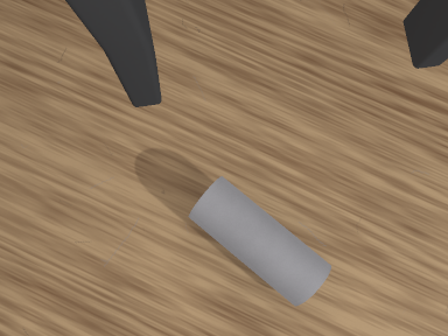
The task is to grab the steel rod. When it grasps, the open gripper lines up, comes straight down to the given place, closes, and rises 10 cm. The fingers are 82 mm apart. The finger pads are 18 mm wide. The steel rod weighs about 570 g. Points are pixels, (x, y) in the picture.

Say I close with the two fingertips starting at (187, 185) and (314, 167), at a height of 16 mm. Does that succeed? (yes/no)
no
